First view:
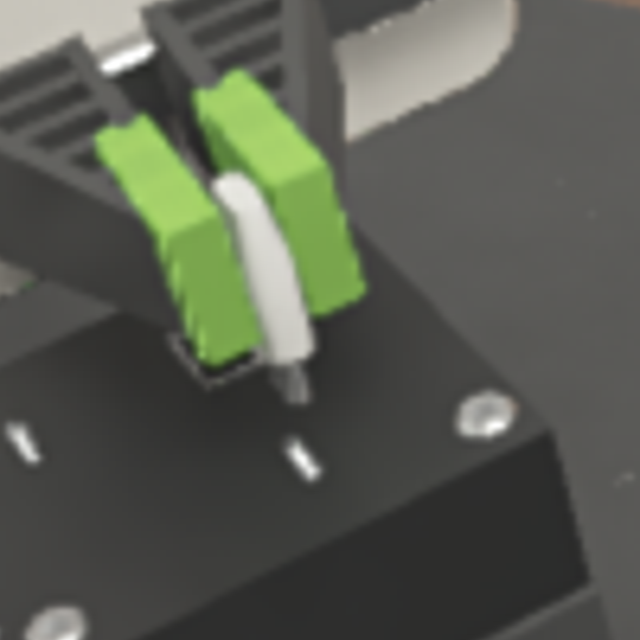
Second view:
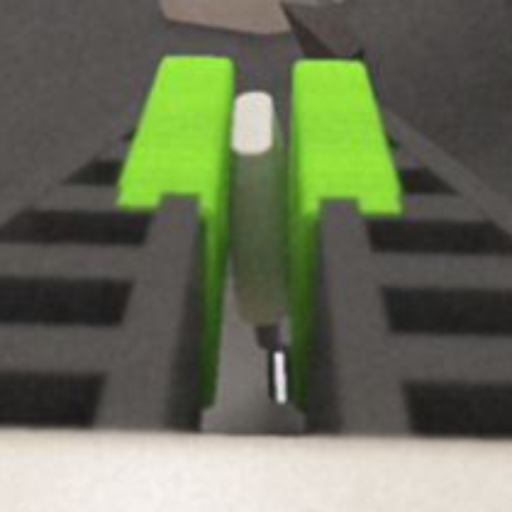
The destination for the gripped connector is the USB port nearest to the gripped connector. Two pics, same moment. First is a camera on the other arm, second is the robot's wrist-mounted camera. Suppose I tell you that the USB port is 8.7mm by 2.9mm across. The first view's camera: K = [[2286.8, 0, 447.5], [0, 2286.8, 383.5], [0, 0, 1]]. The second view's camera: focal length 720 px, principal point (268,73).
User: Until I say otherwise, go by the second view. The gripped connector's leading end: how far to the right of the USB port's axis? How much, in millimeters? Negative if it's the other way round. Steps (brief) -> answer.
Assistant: Tip at (268,318), USB port at (280,371)
Gap along the axis ≈ 8.7 mm
Pushed straight in, it lands at (267,377)
Its miss has a component of 13.1 px to the left
Scale that way ≈ 8.91 px/mm
Offset = 13.1 / 8.91 = 1.5 mm
Final answer: -1.5
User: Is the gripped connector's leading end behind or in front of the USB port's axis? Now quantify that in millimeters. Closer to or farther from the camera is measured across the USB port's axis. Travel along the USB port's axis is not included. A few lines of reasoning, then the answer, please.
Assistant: The second view: tip at (268,318), USB port at (280,371)
The first view: tip at (291,389), USB port at (301,455)
Let g be the gap along the axis, d the offset away from the second view's camera, and s the offset to the right in the second view
s ≈ -1.5 mm
In the second view it looks 5.1 mm out along the axis: 0.67 g + 0.74 d + 0.01 s = 5.1
In the first view it looks 7.5 mm out along the axis: 0.79 g - 0.6 d - 0.09 s = 7.5
Solving: g = 8.6 mm, d = -0.9 mm
Final answer: in front, 0.9 mm
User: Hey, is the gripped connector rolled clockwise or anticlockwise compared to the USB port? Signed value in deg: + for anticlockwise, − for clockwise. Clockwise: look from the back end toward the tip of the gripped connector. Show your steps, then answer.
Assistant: Across its tip, its midline runs from (256,319) to (279,318)
Matched to the USB port, that would run from (256,319) to (279,317)
So it's rolled about 2° clockwise
Final answer: -2
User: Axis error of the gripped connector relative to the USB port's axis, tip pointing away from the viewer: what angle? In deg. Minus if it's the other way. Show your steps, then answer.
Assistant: Tip at (268,318)
20 mm back along its center line: (256,170)
If it were straight, that would be at (271,159)
The difference has a component of 10.2 px toward the viewer
At about 5.85 px/mm, that's 10.2 / 5.85 = 1.7 mm
Its back end leans asin(1.7 / 20) = 5° that way, so its tip points away from the viewer
Final answer: 5
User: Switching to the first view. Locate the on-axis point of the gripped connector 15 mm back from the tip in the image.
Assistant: (260,275)
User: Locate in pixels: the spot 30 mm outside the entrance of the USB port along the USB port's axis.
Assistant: (229,246)
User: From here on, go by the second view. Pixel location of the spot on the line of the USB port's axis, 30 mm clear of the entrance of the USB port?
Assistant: (287,142)
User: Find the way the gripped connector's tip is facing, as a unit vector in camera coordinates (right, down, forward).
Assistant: [0.05, 0.86, 0.51]
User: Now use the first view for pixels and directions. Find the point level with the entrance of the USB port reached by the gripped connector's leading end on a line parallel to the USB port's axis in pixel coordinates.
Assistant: (310,446)
